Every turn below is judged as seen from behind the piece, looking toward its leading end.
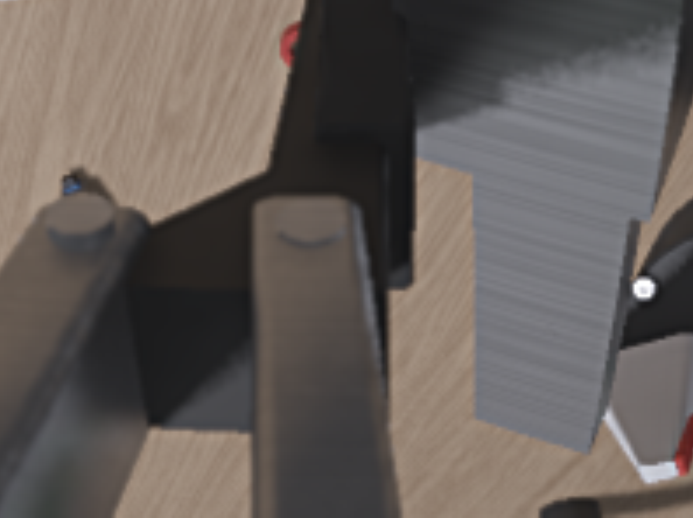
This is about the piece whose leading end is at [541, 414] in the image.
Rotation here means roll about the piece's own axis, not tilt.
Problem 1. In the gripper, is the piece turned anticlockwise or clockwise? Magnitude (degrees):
Clockwise, 27 degrees
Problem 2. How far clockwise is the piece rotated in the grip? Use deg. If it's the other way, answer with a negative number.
27
